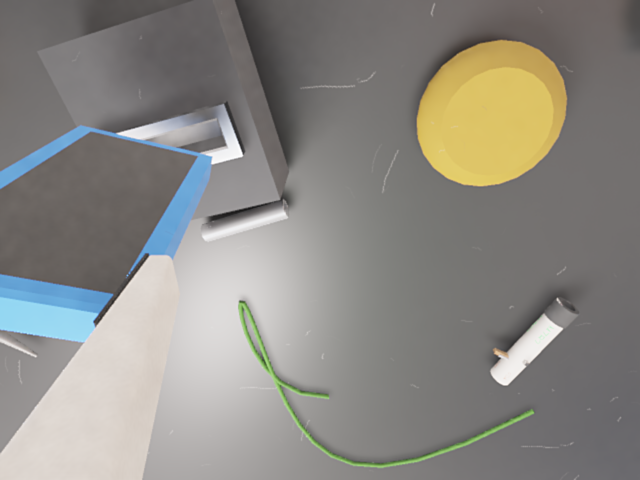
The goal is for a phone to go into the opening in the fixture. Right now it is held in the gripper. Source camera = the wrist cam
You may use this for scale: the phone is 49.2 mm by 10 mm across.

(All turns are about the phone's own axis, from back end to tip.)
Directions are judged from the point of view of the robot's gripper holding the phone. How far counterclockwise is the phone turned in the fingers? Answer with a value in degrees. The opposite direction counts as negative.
-17

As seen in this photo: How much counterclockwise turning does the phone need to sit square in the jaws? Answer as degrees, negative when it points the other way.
17

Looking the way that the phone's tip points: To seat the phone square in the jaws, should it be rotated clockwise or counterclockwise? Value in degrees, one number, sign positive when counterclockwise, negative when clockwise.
17
